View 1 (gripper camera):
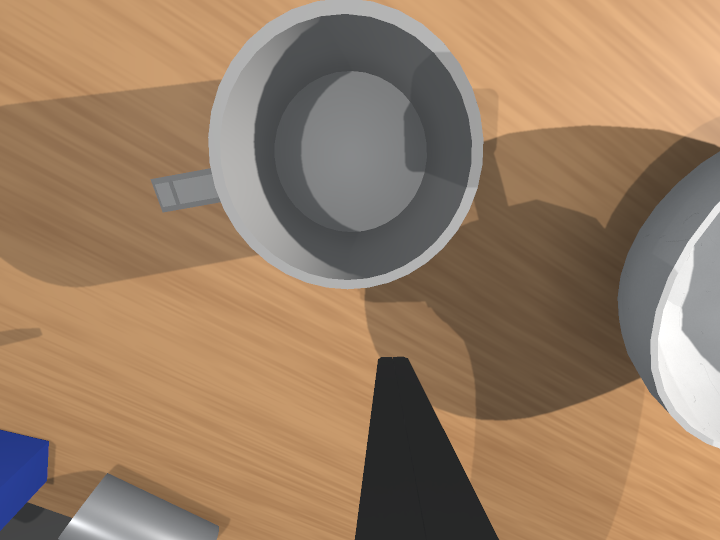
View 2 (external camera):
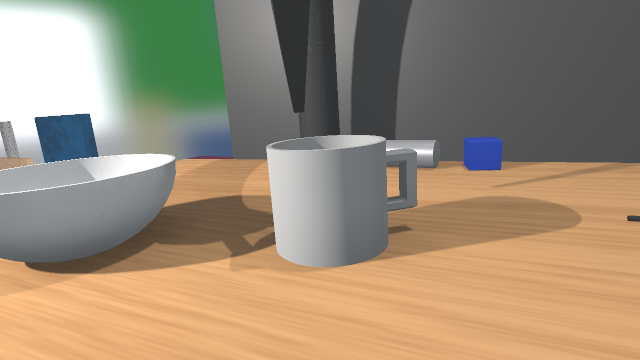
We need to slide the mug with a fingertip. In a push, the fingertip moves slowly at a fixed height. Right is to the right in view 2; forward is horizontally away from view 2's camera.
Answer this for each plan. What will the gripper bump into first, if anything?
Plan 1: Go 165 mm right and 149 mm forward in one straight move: Nothing
